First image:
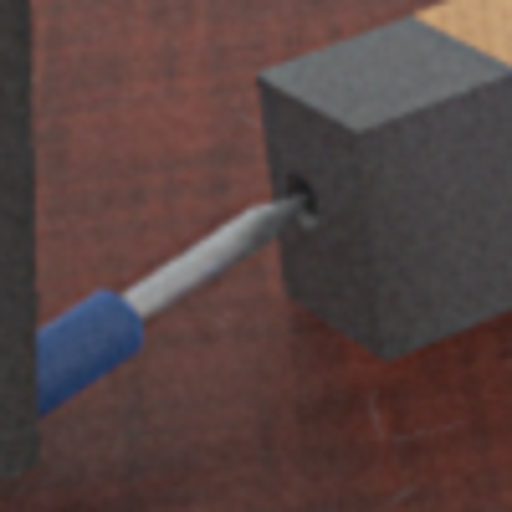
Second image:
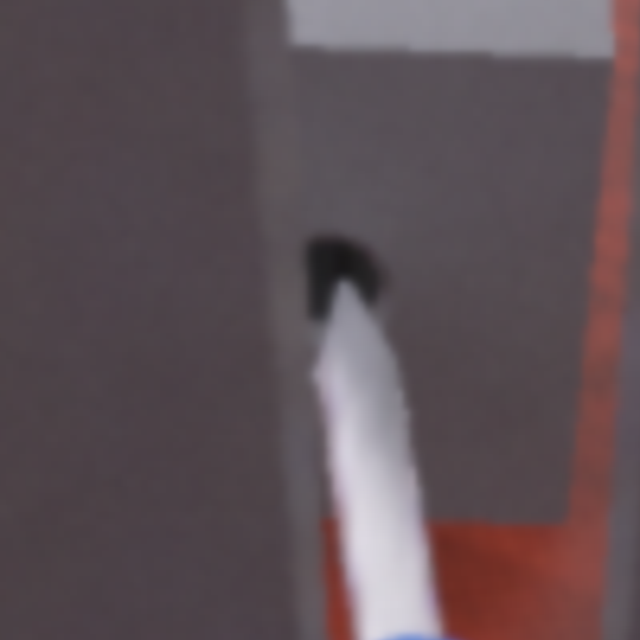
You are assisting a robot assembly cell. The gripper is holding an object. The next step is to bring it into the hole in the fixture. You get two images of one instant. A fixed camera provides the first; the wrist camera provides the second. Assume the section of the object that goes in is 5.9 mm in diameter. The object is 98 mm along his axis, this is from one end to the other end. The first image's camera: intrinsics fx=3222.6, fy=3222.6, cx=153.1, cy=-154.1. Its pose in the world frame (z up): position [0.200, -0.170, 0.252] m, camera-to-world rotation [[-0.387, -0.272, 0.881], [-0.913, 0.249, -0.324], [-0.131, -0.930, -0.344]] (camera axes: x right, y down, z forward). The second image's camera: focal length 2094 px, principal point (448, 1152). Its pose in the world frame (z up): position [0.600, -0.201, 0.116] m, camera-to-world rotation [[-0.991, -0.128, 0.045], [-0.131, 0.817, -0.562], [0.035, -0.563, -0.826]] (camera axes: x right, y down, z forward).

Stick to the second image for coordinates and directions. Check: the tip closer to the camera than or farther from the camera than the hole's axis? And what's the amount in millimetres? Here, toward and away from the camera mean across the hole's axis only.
closer, 0.8 mm
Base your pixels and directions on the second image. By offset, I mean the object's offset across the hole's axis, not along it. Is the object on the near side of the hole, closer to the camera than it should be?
Yes
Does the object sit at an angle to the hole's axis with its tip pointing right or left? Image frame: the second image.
left
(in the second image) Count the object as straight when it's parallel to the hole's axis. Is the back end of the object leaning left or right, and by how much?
Right, 9°
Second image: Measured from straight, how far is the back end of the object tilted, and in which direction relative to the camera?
7°, away from the camera
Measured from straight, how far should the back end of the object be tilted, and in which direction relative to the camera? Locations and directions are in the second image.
7°, toward the camera
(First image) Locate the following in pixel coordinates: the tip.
(303, 197)
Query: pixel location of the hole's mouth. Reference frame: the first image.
(302, 199)
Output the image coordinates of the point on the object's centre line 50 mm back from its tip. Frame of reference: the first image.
(60, 360)
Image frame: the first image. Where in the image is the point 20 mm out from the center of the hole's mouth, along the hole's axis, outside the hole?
(194, 241)
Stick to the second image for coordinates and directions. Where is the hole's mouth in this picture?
(331, 292)
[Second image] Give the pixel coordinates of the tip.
(344, 285)
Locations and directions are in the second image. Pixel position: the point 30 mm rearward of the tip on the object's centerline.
(391, 593)
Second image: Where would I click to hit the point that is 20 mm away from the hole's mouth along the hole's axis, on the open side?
(321, 461)
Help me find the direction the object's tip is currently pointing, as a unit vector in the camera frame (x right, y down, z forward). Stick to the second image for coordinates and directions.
[-0.13, -0.89, 0.44]
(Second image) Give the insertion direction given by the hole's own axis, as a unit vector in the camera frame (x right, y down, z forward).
[0.01, -0.83, 0.56]
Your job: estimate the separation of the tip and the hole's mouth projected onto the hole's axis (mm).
0.2 mm
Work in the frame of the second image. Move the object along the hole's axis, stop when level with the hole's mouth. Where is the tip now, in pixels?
(344, 283)
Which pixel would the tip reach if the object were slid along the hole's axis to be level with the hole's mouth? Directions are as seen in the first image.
(305, 197)
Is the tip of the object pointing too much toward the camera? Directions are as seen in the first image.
No
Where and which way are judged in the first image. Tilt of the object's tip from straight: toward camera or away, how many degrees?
Away, 3°
